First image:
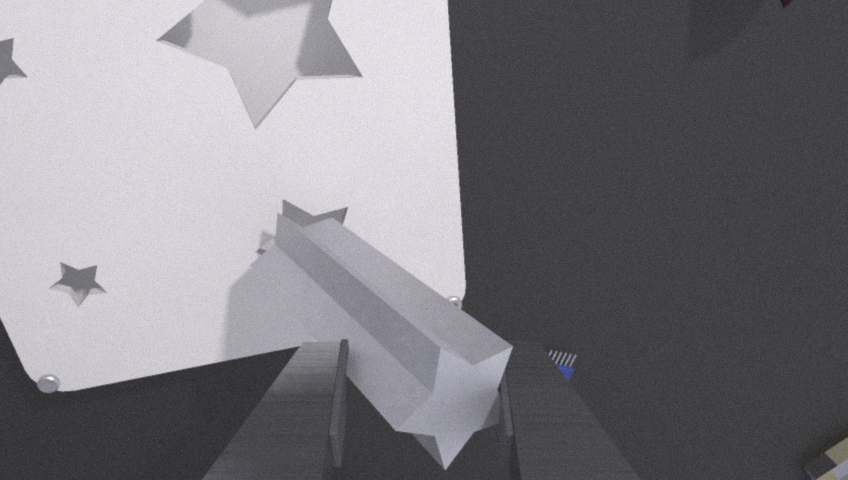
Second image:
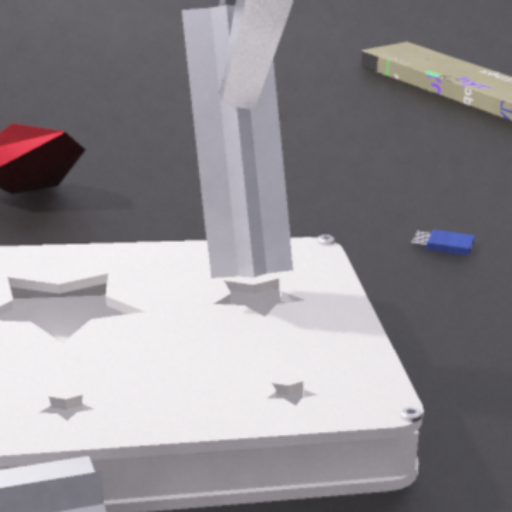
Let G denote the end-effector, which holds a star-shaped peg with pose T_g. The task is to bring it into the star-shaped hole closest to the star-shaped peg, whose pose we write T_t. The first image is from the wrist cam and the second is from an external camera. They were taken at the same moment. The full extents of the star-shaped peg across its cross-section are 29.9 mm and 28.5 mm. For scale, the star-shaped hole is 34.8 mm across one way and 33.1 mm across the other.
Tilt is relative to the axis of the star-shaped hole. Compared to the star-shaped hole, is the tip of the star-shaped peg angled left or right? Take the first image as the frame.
Left.
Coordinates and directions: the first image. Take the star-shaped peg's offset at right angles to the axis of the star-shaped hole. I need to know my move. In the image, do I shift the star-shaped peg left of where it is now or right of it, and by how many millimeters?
Right of it, 4.0 mm
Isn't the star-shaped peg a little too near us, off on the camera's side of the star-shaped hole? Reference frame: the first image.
Yes
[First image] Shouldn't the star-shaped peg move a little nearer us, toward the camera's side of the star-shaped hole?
No
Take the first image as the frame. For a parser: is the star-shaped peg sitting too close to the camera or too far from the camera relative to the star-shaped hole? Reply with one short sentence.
It is too close to the camera.
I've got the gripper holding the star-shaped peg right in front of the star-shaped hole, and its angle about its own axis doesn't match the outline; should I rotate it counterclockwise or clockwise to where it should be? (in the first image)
Rotate it 5° counterclockwise.
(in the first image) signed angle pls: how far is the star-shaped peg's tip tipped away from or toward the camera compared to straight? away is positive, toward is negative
+5°
